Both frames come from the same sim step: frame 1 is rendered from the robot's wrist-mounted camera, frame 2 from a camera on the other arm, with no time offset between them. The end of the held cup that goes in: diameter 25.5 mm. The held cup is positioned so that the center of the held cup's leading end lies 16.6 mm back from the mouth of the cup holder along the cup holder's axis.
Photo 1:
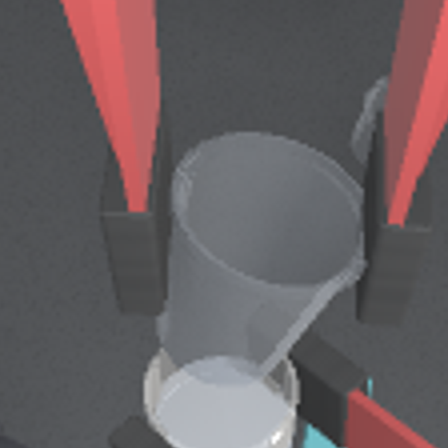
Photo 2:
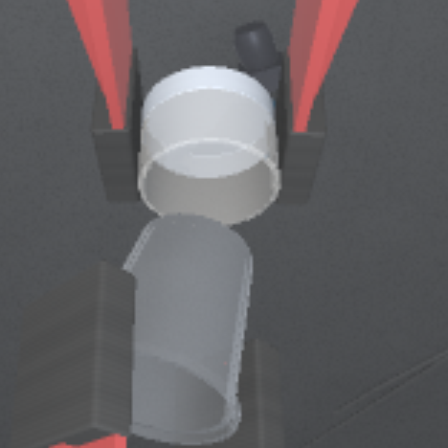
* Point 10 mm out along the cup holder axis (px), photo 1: [220, 365]
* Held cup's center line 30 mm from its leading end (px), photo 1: [264, 235]
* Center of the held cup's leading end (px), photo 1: [221, 332]
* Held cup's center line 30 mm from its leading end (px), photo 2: [158, 367]
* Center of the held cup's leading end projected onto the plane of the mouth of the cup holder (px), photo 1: [222, 370]
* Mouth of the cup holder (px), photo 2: [209, 187]
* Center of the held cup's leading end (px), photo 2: [196, 253]
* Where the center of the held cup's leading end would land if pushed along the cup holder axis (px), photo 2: [196, 194]
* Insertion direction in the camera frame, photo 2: [-0.03, -0.92, 0.39]
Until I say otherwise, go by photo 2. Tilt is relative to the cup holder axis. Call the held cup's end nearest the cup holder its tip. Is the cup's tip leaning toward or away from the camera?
It's leaning away from the camera.
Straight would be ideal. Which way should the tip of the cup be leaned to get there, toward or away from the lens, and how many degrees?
Toward the lens, 6.6°
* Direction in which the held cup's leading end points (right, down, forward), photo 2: [0.22, -0.84, 0.49]
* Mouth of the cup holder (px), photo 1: [220, 387]
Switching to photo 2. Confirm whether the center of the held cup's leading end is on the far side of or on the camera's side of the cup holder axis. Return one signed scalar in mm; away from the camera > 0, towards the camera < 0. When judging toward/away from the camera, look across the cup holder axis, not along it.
2.7
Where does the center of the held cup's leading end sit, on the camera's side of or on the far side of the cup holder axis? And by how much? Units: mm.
Far side, 2.7 mm
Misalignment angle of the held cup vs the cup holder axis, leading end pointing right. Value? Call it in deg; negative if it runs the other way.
14.7
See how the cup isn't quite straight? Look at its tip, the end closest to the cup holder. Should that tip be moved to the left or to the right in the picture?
Left
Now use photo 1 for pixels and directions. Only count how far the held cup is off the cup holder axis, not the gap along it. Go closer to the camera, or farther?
Closer.
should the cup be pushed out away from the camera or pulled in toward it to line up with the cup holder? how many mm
pulled in toward the camera, 4.0 mm
